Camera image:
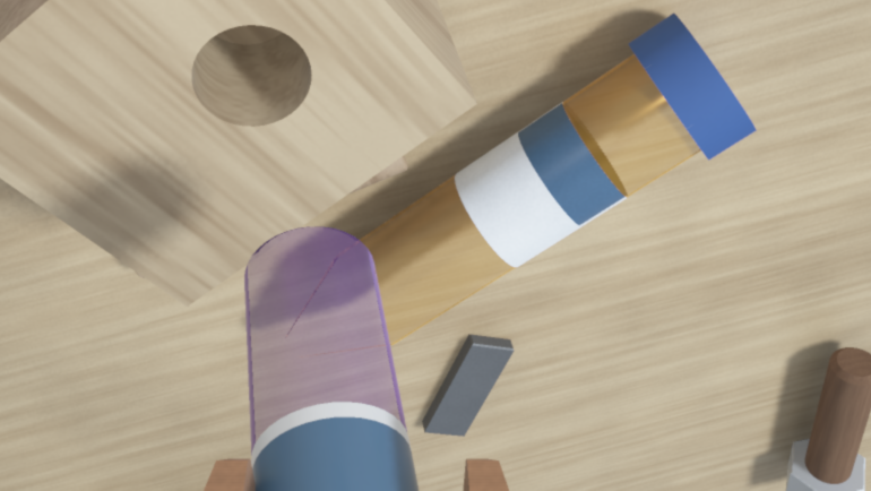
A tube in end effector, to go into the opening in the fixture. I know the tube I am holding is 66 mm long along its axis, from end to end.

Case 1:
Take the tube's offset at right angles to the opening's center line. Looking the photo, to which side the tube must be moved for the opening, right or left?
Left
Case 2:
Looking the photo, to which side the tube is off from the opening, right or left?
Right
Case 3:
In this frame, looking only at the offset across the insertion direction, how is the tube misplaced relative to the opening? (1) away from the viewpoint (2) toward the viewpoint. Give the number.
1
